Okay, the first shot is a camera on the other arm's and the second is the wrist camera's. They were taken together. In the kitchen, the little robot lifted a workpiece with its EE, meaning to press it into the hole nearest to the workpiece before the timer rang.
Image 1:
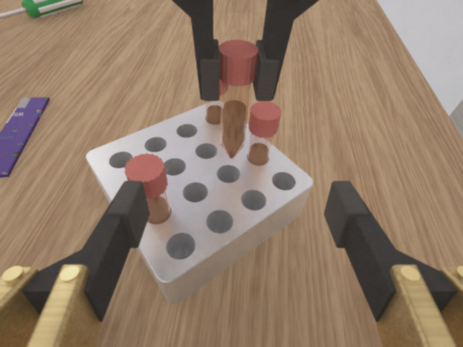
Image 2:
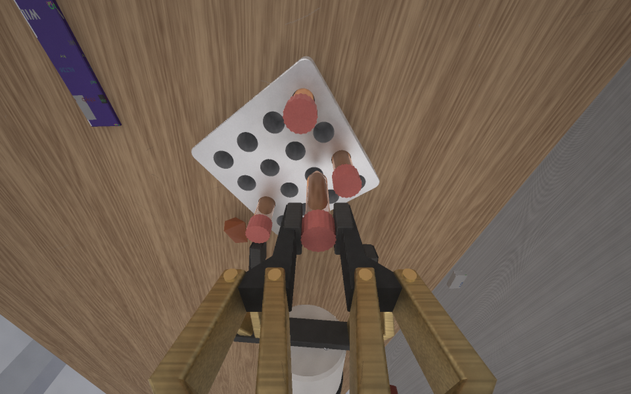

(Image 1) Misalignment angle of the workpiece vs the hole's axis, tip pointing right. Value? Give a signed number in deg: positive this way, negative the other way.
0.0
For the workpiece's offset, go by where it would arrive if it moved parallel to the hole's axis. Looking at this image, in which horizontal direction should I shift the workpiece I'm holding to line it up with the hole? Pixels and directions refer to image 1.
To the left.
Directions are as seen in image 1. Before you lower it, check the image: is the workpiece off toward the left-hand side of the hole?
No
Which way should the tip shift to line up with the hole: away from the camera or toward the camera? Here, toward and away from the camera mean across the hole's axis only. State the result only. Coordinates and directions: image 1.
Toward
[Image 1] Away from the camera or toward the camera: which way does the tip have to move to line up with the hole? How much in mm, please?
Toward, 6.5 mm
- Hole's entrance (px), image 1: (228, 173)
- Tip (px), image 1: (231, 157)
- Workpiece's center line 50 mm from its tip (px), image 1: (236, 81)
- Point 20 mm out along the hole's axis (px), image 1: (229, 149)
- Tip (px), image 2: (316, 172)
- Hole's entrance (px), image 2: (314, 175)
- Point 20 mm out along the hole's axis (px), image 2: (314, 189)
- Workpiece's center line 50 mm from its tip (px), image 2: (317, 218)
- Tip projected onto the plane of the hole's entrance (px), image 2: (316, 167)
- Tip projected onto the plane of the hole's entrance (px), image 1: (231, 165)
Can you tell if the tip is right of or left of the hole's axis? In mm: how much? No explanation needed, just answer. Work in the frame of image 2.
Right, 2.0 mm
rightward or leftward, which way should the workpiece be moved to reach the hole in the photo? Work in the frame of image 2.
leftward
